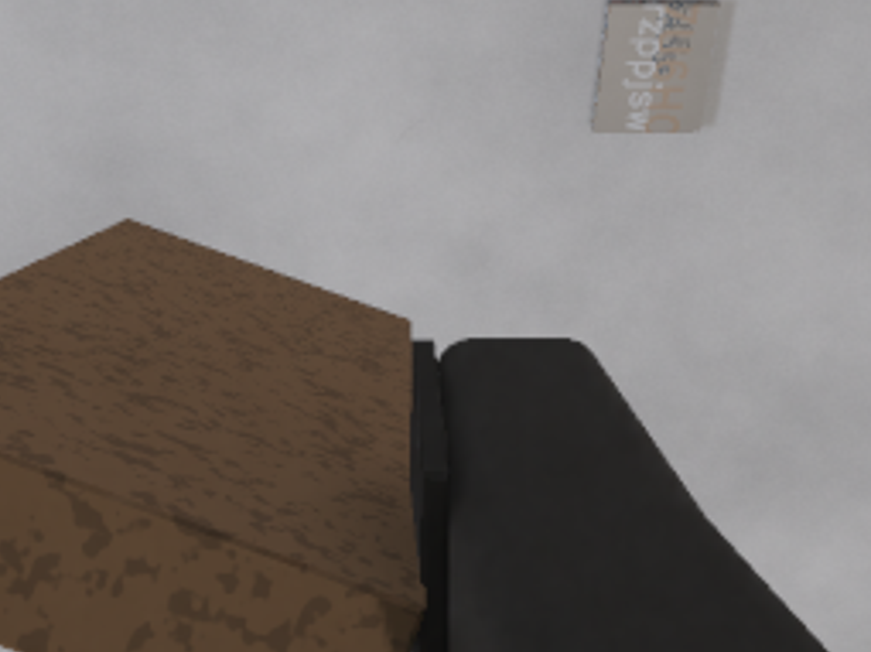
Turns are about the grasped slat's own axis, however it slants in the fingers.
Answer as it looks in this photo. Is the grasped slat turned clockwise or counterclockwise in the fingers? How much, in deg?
clockwise, 19.4°
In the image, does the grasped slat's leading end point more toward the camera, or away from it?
away
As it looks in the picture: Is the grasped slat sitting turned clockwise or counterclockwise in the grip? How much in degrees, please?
clockwise, 19.4°
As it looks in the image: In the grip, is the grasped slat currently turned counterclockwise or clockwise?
clockwise
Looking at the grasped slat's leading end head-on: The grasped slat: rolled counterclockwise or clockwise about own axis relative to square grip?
counterclockwise
